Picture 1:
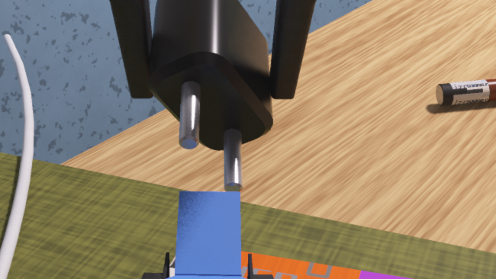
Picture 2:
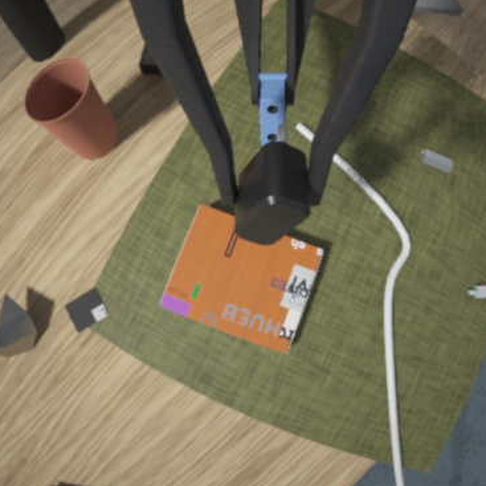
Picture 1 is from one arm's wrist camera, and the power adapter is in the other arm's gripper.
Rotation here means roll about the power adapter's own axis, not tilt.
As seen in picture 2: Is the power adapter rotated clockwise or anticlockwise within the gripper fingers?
Clockwise
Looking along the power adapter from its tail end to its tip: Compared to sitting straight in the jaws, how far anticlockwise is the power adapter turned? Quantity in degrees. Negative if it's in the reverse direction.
-31.3
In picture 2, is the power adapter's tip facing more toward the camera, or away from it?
Away
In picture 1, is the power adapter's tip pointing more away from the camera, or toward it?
Toward
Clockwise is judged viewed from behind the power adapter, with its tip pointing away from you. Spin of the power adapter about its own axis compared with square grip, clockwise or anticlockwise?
Clockwise
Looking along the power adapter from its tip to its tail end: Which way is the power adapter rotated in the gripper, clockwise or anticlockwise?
Anticlockwise
